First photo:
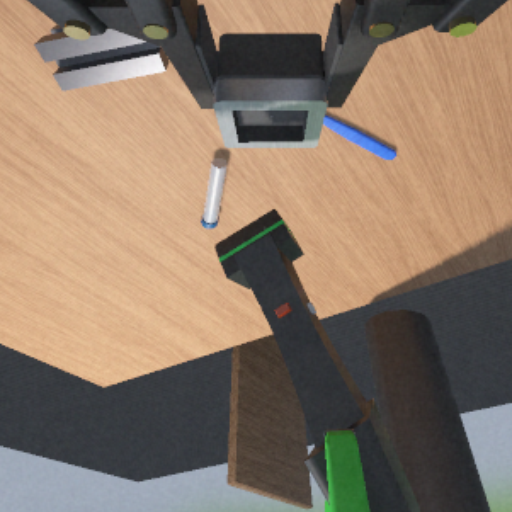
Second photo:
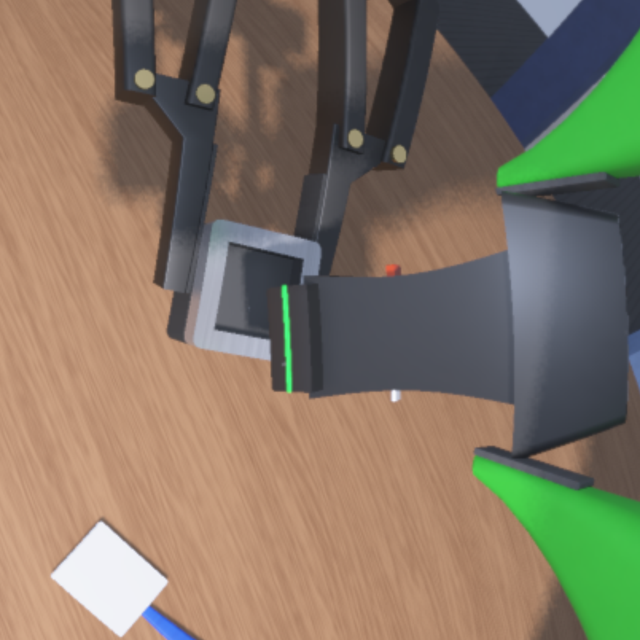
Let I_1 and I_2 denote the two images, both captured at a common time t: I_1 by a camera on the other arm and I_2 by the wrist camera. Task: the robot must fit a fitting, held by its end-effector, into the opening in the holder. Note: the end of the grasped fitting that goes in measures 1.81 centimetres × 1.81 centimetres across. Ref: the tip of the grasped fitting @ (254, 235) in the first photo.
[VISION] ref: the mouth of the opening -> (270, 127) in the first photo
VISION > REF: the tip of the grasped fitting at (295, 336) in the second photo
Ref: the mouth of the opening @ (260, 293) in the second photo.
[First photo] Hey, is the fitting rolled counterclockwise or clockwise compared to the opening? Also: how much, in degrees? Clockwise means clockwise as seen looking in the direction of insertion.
counterclockwise, 12 deg
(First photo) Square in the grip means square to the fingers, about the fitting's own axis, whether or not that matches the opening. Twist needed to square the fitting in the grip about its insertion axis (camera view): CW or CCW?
CW
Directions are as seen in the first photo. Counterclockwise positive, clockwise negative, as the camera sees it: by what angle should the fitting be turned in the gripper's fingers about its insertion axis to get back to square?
-4°
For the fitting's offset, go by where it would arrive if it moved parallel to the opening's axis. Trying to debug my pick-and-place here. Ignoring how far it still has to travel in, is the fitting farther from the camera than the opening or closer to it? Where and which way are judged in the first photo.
Farther
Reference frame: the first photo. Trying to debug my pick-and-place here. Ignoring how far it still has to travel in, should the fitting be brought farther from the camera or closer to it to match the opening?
Closer
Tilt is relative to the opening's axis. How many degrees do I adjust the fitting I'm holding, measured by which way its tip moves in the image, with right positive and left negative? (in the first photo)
27°
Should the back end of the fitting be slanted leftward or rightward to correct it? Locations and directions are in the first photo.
It should be slanted leftward.
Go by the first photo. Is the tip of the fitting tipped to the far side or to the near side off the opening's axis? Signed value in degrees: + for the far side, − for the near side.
12
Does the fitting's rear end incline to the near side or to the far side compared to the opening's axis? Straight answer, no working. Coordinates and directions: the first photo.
near side
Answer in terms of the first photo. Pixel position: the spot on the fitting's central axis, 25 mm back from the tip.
(299, 329)
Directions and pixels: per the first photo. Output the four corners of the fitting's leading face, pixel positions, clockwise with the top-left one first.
(215, 244), (273, 208), (287, 227), (237, 258)
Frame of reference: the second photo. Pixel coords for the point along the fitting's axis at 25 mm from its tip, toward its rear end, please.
(416, 331)
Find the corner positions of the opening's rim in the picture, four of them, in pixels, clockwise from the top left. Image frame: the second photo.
(228, 241), (304, 258), (290, 344), (213, 329)
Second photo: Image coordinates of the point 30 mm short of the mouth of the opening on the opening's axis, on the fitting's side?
(325, 296)
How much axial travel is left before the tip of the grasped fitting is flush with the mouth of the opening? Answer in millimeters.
28.7 mm
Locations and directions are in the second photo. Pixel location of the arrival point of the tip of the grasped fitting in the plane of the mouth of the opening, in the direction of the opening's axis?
(237, 326)
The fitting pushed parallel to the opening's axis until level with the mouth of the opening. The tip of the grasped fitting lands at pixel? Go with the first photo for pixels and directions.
(256, 139)
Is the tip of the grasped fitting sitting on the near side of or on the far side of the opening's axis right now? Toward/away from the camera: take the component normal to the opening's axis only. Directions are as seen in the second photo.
near side
